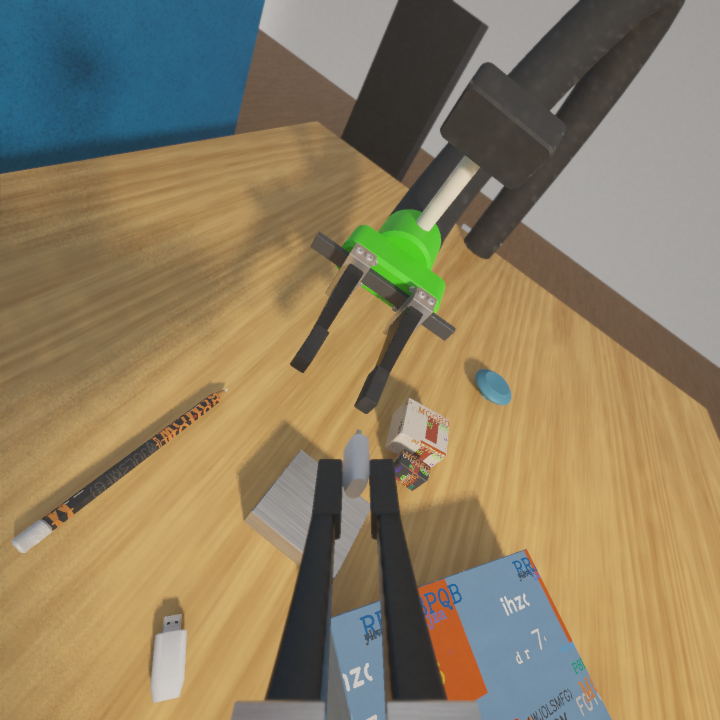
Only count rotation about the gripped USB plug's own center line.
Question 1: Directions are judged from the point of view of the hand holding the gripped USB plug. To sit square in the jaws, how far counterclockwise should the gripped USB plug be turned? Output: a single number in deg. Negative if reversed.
28

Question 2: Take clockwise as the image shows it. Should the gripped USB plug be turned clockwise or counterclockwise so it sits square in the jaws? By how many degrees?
Counterclockwise, 28°

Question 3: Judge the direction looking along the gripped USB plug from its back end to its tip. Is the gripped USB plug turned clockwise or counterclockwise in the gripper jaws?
Clockwise
